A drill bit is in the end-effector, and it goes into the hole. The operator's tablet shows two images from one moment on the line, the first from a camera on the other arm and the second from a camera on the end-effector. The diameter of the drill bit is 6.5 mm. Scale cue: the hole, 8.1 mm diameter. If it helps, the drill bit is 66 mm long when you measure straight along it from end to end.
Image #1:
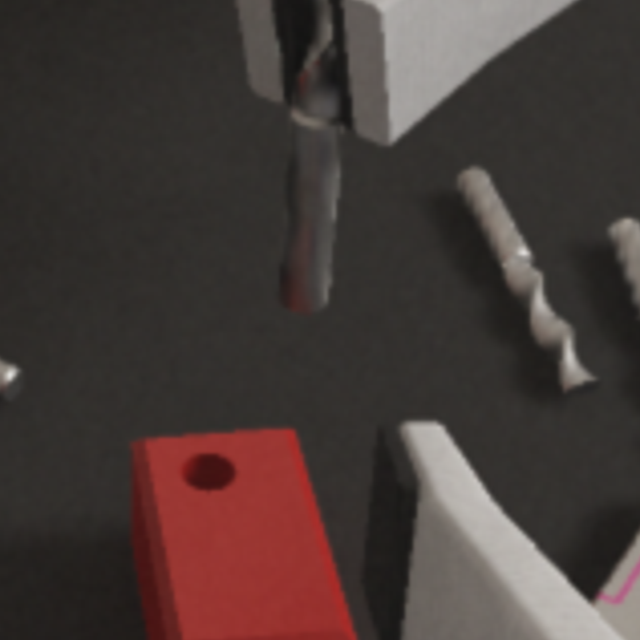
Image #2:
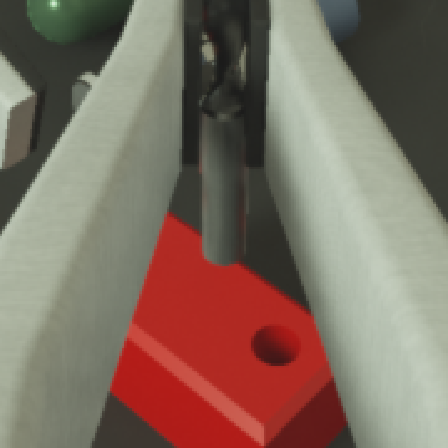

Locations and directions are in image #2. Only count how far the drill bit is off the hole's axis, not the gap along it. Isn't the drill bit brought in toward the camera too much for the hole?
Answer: Yes
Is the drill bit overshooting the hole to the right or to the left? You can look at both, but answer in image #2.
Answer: left
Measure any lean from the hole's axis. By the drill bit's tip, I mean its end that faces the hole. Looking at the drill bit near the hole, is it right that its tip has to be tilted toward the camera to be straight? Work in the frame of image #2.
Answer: No
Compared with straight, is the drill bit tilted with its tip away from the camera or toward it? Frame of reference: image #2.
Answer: It's tilted with its tip toward the camera.
